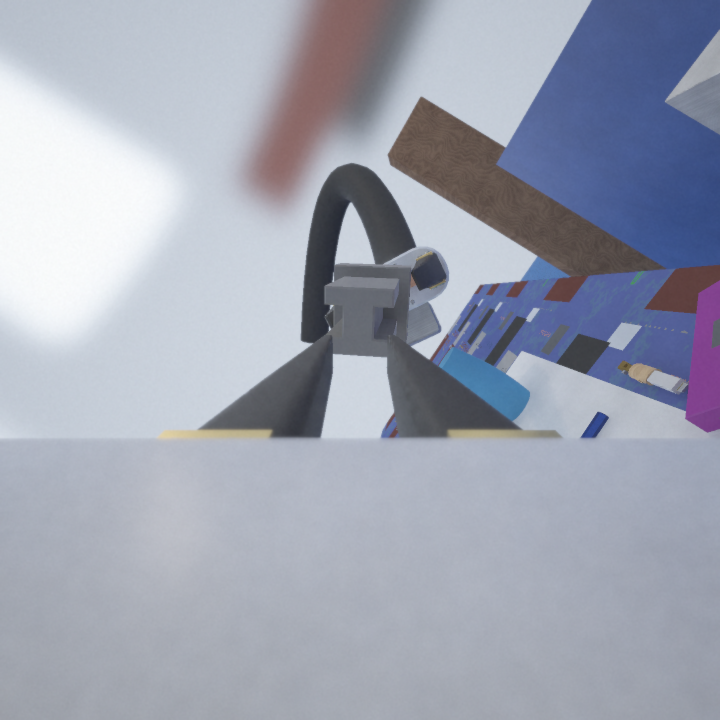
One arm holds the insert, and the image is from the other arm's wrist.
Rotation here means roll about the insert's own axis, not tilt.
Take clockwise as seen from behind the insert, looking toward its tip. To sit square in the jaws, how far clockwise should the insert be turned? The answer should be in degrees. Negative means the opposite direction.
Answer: 30
